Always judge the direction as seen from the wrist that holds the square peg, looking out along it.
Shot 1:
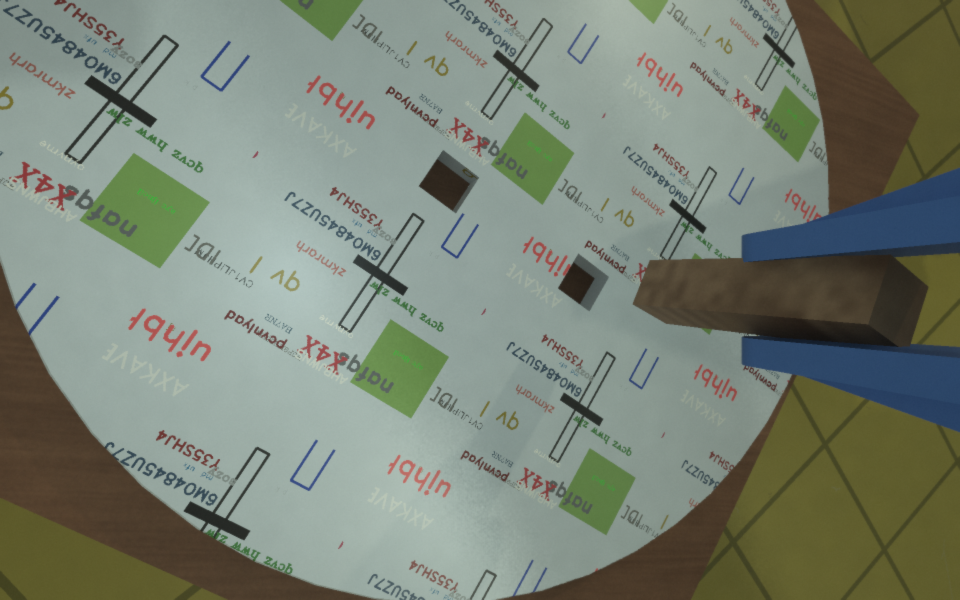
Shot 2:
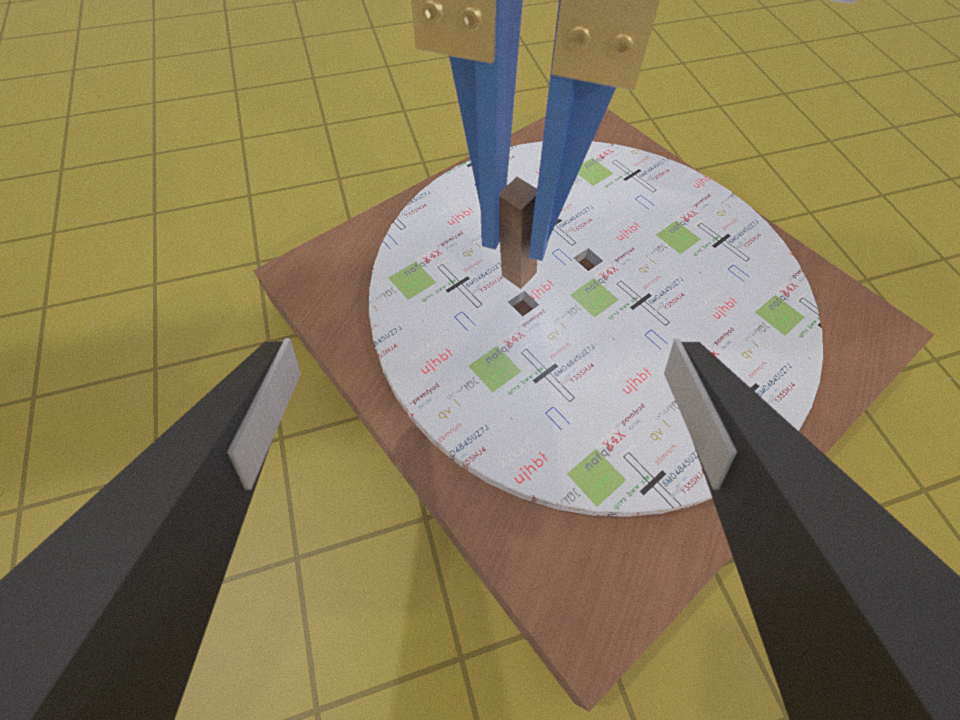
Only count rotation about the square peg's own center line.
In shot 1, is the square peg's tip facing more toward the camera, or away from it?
away
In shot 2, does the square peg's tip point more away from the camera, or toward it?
away
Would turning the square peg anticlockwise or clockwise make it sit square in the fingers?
anticlockwise
